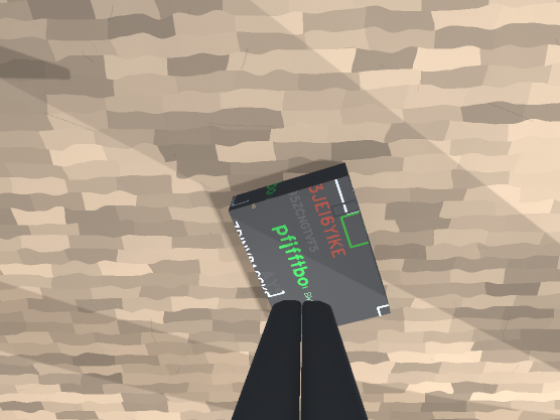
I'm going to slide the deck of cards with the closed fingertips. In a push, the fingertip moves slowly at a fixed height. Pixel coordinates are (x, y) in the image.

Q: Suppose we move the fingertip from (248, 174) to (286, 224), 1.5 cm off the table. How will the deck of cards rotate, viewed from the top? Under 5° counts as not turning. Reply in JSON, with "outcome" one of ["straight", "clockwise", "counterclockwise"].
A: {"outcome": "straight"}
